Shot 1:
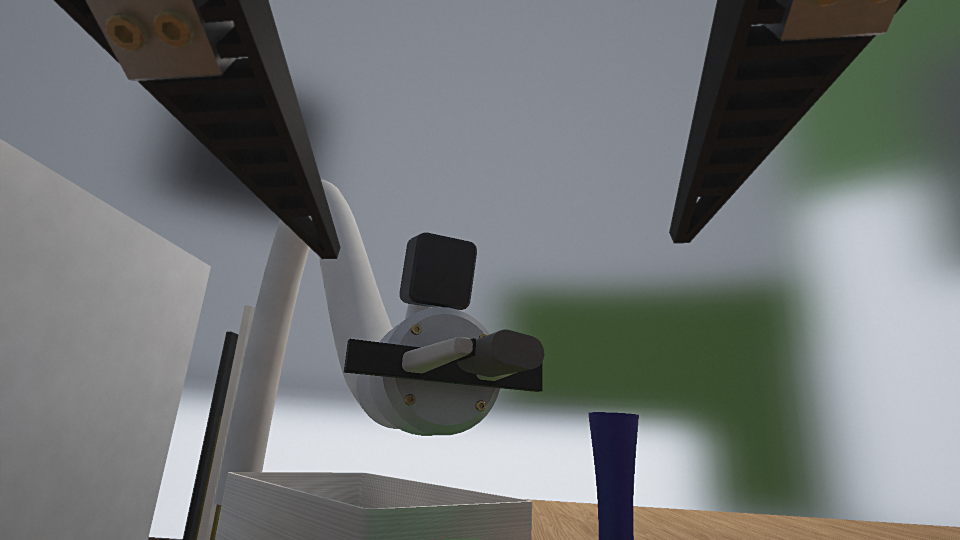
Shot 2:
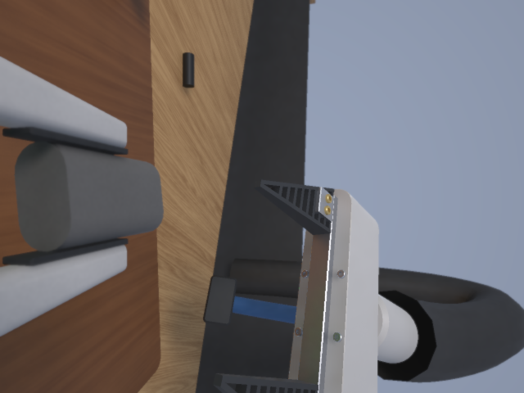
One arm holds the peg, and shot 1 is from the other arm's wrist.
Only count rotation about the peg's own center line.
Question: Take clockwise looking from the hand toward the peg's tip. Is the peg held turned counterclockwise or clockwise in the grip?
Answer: Counterclockwise

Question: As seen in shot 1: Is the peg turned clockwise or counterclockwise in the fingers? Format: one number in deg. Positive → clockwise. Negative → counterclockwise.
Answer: 6

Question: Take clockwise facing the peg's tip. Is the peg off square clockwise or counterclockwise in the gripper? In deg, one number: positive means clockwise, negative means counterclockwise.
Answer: 6
